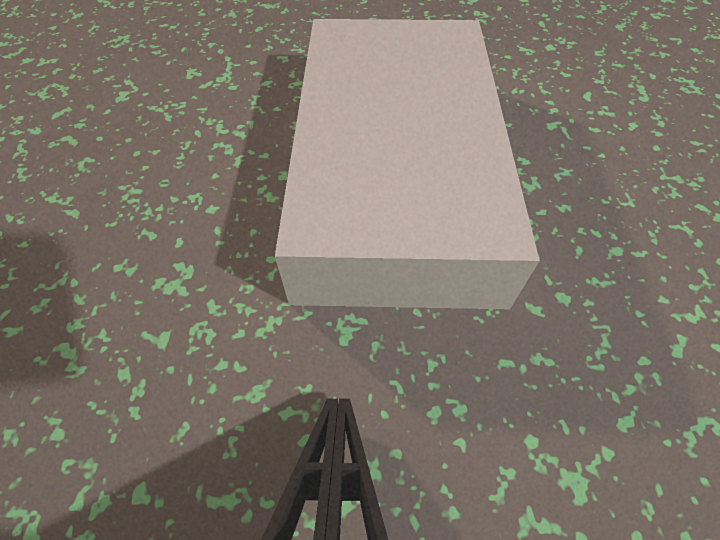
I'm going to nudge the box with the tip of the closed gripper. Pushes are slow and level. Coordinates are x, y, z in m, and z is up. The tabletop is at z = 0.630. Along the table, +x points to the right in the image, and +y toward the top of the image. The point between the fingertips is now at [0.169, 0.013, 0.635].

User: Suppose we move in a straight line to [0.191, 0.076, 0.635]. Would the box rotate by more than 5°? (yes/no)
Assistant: yes

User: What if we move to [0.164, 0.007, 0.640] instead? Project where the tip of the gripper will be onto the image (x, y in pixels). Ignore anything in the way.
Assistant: [310, 433]

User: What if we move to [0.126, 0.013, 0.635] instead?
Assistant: [147, 408]
